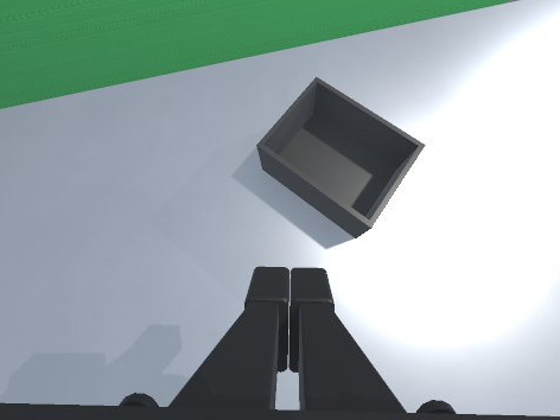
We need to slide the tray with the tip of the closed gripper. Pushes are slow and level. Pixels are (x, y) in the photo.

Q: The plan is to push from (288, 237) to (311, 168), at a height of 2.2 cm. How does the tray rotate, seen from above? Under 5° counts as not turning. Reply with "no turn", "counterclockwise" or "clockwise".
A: clockwise
